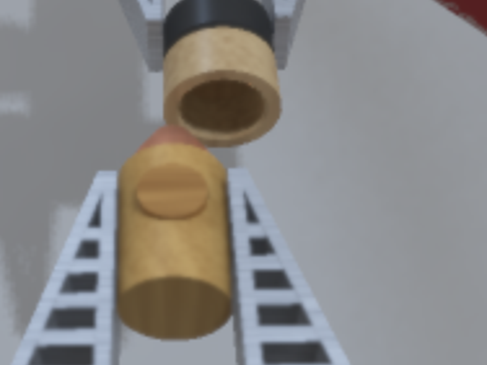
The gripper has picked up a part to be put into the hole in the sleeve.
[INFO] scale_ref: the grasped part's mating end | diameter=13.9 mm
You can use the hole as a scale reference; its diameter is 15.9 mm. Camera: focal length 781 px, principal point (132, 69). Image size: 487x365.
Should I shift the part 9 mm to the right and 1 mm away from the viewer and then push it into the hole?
No. Tilt the part's rear end 5.5 deg away from the viewer, pivoting on its tip. Then make that move, and slide it straight in.
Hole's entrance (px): (221, 111)
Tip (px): (172, 139)
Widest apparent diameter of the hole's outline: 86 px
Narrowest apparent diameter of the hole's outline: 56 px
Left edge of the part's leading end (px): (151, 140)
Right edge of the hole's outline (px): (265, 109)
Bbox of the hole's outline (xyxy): [179, 82, 264, 137]
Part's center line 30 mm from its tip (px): (174, 282)
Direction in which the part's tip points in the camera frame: [0.03, -0.65, 0.76]
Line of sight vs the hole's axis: 49.1 deg
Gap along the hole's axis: 7 mm
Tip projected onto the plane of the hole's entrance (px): (171, 109)
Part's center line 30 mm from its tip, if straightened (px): (173, 292)
